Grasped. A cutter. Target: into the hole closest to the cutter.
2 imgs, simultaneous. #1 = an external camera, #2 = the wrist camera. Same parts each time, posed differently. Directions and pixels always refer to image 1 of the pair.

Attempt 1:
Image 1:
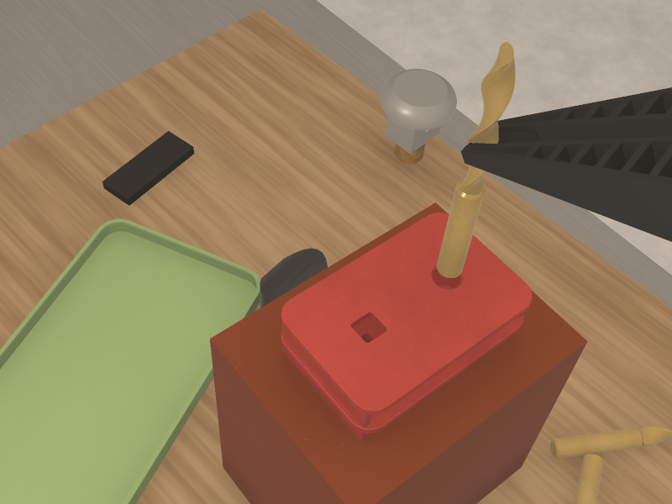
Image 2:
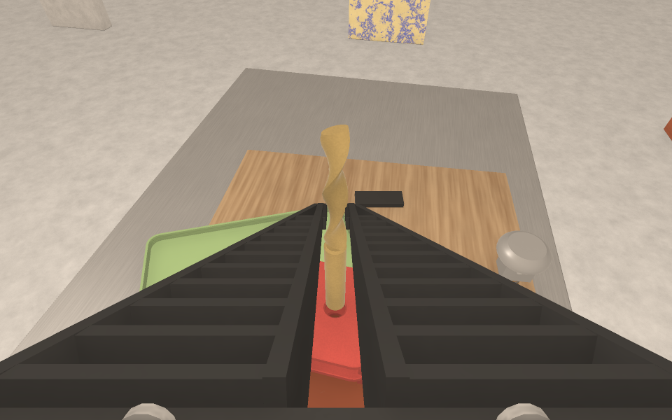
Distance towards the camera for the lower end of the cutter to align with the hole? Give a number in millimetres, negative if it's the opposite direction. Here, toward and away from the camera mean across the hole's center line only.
0
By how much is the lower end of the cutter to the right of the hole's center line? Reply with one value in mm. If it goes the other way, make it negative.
0
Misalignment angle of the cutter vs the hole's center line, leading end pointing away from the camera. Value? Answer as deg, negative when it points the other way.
0.0
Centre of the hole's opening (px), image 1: [447, 275]
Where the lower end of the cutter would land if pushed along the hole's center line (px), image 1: [447, 275]
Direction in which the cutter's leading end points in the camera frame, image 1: [-0.06, 0.61, 0.79]

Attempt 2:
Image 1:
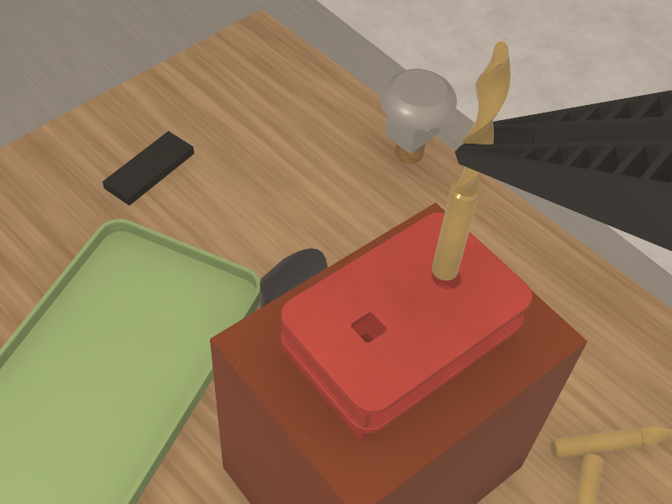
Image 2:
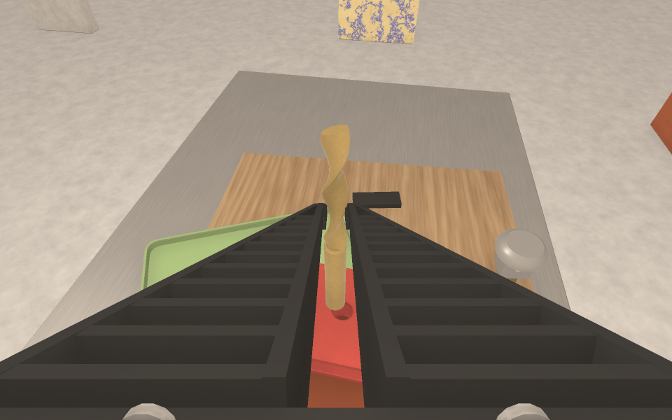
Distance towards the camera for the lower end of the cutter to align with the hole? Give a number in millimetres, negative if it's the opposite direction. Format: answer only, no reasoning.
-4
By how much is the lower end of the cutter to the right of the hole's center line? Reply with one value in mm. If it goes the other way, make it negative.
-2
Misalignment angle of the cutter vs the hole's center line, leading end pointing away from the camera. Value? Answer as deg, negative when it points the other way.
0.0
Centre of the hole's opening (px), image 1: [447, 275]
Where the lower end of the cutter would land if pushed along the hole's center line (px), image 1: [441, 282]
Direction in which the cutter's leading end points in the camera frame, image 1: [-0.06, 0.61, 0.79]

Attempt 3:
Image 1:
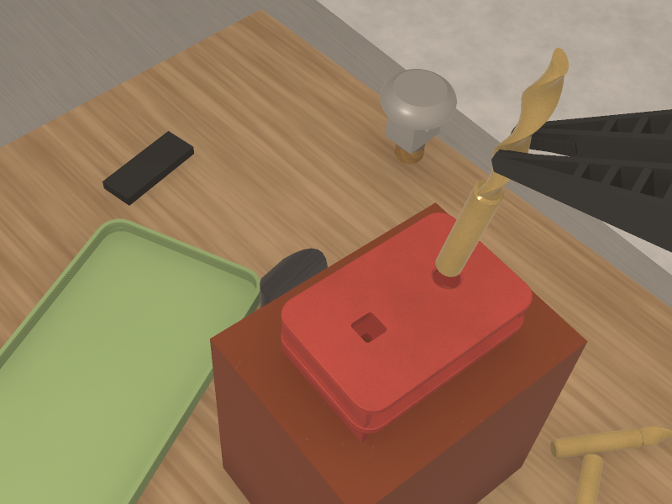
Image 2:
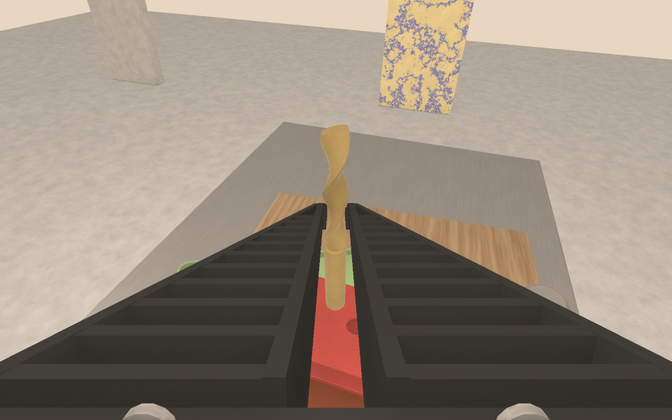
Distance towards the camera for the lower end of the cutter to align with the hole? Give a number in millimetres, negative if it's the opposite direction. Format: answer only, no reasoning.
-14
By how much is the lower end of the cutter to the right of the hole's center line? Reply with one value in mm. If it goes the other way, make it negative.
-1
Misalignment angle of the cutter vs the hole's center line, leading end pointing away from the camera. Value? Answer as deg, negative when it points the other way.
+3.8
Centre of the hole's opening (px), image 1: [447, 275]
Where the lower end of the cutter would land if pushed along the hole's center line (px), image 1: [438, 301]
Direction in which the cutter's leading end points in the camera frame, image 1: [-0.17, 0.52, 0.84]

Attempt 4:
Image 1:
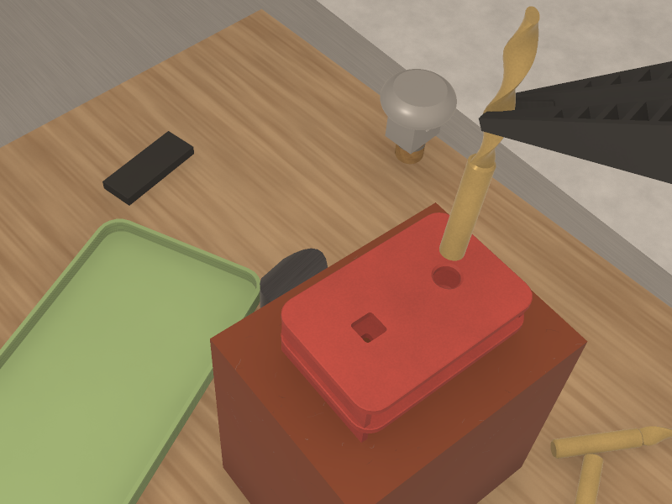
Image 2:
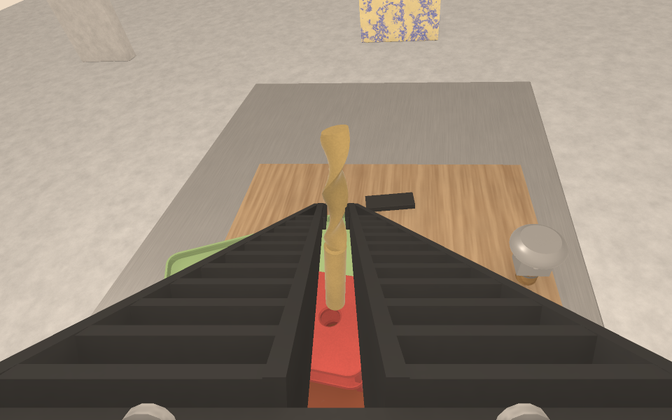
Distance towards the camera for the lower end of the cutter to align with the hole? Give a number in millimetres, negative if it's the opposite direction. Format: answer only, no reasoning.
+5
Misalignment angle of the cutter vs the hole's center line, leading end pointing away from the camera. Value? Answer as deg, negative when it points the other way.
-5.7
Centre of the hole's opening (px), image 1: [447, 275]
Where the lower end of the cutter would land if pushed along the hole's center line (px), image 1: [447, 266]
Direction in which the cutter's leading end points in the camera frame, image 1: [-0.13, 0.67, 0.73]

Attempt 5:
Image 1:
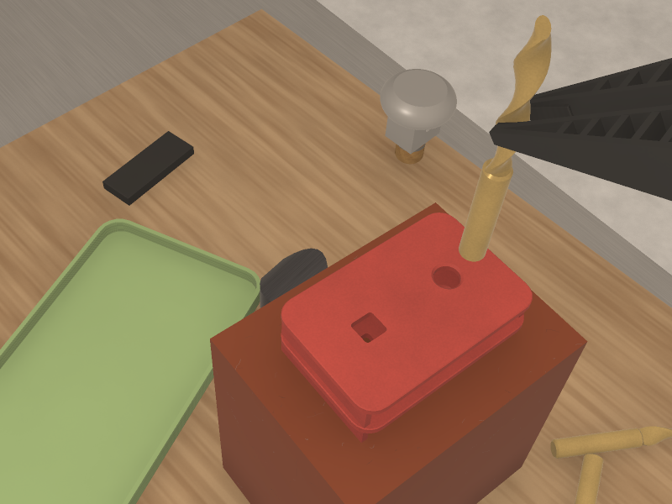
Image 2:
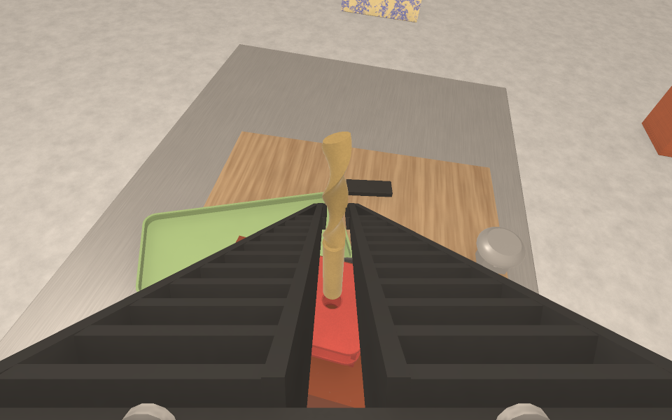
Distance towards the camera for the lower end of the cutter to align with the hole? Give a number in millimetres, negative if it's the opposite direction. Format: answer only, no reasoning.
-4
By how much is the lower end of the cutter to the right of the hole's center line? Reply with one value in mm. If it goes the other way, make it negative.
+7
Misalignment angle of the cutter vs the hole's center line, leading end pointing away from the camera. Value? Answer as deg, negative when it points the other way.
+2.9
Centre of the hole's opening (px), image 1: [447, 275]
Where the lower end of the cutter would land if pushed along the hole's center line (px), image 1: [461, 287]
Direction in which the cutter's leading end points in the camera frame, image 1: [-0.06, 0.57, 0.82]

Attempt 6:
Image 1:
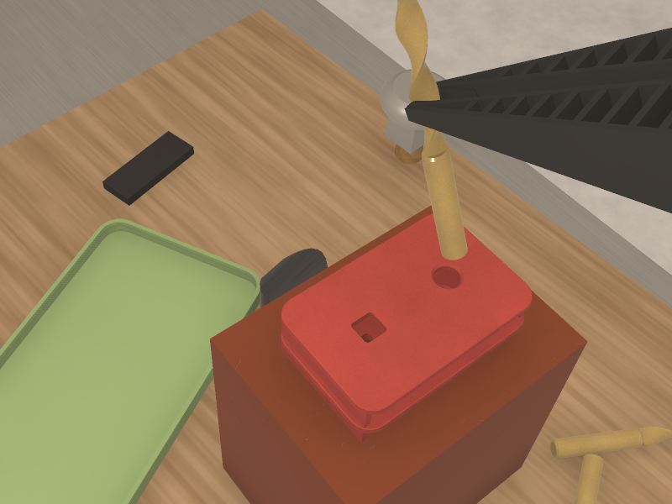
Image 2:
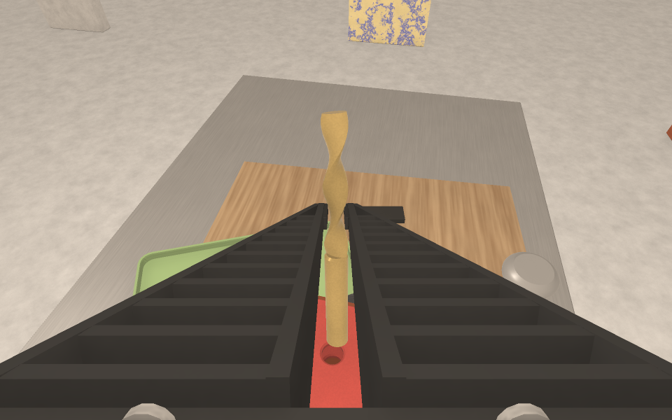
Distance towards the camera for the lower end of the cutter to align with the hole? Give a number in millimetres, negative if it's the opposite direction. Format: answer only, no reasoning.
+2
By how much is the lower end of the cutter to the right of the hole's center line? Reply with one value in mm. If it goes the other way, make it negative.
0
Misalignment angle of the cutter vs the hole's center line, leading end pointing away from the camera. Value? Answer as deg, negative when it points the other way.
-7.0
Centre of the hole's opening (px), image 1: [447, 275]
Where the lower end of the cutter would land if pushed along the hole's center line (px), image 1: [449, 271]
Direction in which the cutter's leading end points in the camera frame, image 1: [0.23, 0.74, 0.63]
